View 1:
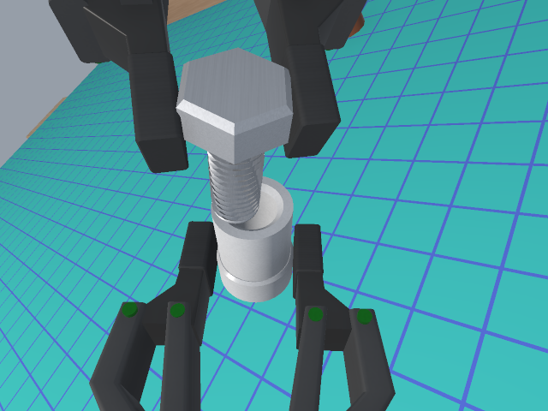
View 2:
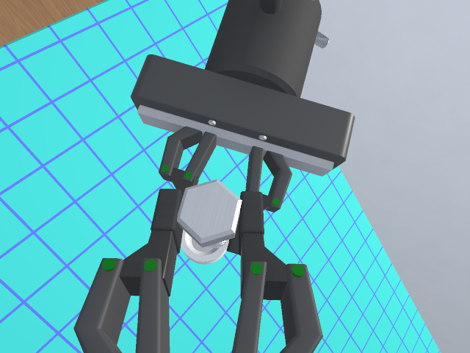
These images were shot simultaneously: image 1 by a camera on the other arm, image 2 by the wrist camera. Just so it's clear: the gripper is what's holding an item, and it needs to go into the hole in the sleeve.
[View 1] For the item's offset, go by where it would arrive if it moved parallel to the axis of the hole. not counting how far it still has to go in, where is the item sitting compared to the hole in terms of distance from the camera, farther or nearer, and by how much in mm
nearer, 1 mm
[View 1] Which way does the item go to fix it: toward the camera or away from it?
Away from the camera, 1 mm.
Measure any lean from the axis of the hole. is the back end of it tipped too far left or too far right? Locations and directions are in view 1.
right
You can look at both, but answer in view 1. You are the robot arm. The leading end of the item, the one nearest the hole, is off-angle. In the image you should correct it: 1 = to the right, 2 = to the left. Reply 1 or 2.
1
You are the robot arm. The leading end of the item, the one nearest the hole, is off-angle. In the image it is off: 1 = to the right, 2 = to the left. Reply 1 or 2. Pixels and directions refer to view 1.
2
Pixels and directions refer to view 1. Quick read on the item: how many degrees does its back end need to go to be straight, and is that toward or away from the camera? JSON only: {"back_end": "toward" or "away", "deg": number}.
{"back_end": "away", "deg": 7}
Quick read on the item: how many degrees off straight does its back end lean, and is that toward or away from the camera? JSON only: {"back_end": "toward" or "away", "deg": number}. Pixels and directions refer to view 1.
{"back_end": "toward", "deg": 7}
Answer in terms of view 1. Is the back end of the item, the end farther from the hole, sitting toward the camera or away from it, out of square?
Toward the camera
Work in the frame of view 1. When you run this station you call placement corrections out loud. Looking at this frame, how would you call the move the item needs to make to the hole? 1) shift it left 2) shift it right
2
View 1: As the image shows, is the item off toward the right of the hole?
No
